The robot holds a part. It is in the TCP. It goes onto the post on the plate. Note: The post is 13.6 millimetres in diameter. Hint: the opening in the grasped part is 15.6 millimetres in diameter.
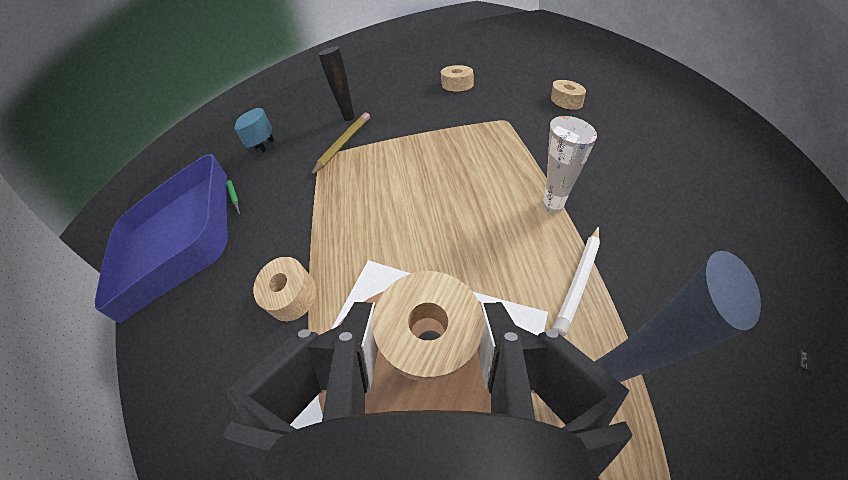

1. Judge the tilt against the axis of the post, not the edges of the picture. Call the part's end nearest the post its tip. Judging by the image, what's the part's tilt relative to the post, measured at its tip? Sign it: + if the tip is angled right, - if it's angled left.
-5°

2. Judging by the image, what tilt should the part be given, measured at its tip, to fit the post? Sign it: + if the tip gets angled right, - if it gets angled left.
5°

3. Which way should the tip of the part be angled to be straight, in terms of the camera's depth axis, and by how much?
Toward the camera, 5°

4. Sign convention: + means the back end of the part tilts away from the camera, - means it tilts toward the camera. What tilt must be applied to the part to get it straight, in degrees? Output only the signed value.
+5
